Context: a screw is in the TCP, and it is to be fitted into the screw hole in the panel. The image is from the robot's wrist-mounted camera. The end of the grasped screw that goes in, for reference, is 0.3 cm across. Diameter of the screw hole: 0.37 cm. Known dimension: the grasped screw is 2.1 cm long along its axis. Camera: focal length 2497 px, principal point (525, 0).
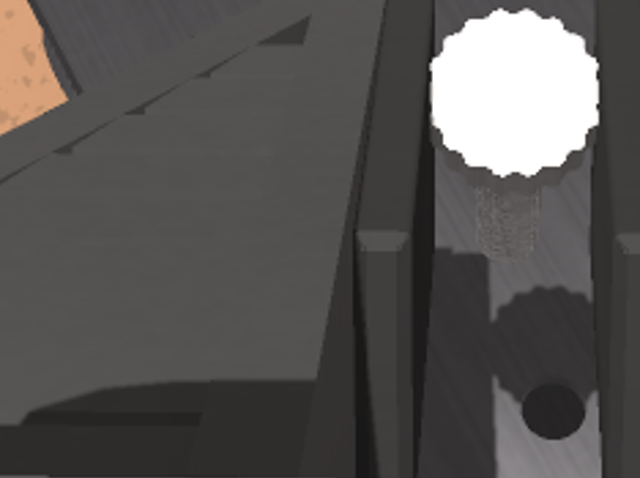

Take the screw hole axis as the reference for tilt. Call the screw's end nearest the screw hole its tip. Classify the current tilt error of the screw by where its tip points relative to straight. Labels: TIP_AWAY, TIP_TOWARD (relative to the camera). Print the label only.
TIP_AWAY

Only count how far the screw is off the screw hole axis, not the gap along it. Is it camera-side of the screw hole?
No.

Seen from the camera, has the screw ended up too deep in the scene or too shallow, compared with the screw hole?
Too deep

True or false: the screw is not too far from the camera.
False

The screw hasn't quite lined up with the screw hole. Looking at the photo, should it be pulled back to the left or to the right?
It should be pulled back to the right.
